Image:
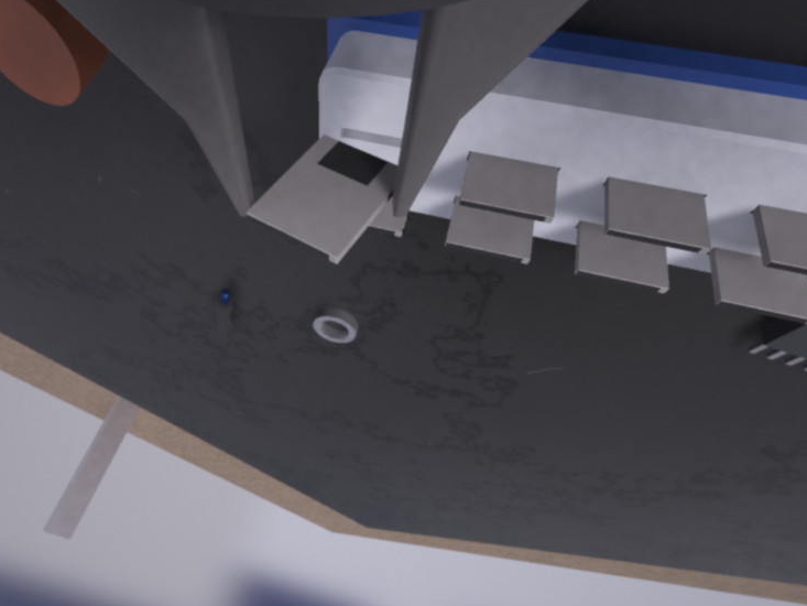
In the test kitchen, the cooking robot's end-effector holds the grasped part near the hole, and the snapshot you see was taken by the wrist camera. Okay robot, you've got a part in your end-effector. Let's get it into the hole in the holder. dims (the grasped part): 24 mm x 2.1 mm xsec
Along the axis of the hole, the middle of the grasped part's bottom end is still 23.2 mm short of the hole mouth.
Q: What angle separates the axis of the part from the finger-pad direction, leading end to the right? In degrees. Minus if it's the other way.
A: 33
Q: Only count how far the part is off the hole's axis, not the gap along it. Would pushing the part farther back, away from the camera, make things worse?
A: No
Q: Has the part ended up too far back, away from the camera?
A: No
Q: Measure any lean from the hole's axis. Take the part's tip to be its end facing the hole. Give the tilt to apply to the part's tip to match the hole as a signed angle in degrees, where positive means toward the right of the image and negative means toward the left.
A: -16°
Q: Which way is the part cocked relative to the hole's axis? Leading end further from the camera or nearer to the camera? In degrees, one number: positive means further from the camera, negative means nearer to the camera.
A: -5
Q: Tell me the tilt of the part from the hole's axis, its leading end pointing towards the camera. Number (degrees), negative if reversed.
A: 5
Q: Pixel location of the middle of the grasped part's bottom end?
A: (365, 155)
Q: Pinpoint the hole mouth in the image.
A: (382, 139)
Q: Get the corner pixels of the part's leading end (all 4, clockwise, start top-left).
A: (324, 133), (409, 169), (408, 177), (324, 141)
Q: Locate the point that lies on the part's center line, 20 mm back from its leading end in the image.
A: (320, 204)
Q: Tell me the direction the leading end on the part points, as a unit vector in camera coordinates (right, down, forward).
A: [0.55, -0.75, 0.38]
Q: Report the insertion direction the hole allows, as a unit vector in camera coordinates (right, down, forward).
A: [0.28, -0.85, 0.45]
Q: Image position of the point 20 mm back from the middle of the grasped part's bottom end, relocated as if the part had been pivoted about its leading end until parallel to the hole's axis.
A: (343, 211)
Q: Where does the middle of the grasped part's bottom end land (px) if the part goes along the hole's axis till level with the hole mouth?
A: (386, 100)
